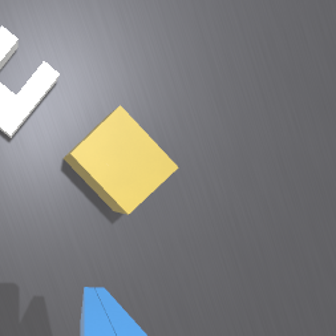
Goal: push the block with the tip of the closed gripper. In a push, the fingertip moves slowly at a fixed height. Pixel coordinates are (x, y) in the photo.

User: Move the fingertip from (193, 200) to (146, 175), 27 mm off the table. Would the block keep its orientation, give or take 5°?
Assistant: Yes.
